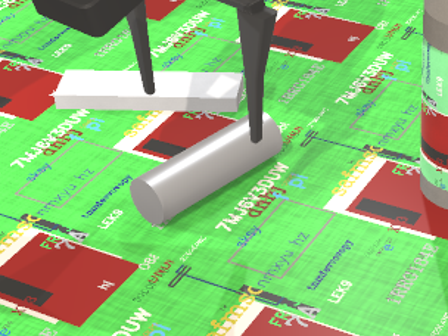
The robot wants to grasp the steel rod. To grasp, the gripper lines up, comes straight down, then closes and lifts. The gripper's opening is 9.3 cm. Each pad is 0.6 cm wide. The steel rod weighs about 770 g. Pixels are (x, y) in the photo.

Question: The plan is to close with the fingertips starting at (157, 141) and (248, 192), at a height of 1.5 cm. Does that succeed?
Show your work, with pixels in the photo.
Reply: Way in: clear.
The fingers overlap it by 1.9 cm from their tips.
Width at the pads: 3.3 cm
Once gripped, the pads press on it head-on.
Weight: about 770 g
Center of mass: (208, 165), 0.2 cm horizontally from the middle of where it's gripped
The pads can hold that.
Answer: Yes
